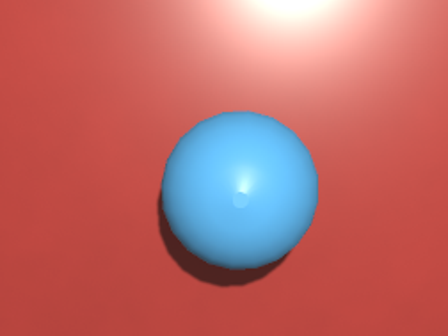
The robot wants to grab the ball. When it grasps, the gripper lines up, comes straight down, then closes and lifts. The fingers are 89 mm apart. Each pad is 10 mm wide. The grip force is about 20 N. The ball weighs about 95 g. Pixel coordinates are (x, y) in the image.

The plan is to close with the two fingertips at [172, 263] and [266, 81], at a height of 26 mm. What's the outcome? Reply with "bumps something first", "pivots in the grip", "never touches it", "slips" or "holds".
holds
